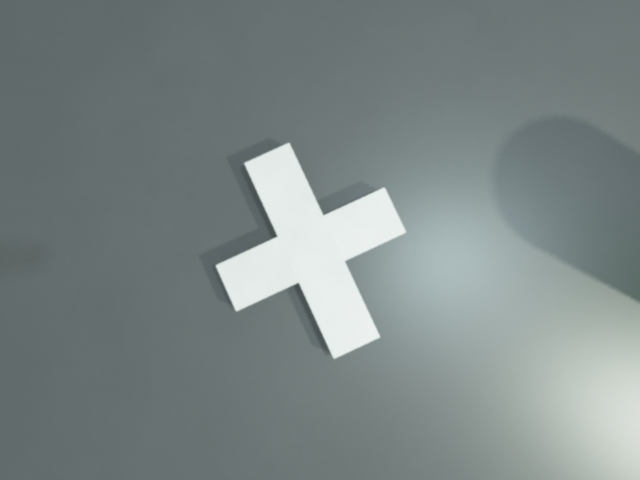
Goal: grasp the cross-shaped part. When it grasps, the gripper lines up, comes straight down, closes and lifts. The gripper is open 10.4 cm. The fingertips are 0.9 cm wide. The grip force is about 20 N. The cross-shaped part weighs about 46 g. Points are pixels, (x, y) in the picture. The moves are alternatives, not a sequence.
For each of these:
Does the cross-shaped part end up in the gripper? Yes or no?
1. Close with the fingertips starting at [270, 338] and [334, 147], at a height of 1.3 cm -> No
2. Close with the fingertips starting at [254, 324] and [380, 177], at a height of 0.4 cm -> Yes
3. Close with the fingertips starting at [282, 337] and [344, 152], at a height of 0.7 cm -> Yes
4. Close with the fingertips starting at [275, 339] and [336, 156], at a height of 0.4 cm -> Yes
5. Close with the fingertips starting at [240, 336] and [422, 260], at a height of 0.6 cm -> Yes
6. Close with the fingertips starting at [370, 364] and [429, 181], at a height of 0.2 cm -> No
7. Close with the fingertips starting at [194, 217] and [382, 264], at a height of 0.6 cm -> Yes
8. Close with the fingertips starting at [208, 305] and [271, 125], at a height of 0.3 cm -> No
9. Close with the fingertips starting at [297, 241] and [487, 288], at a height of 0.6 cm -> No
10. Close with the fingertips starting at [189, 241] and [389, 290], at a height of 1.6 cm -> No
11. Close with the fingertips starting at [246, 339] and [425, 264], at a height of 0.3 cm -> Yes
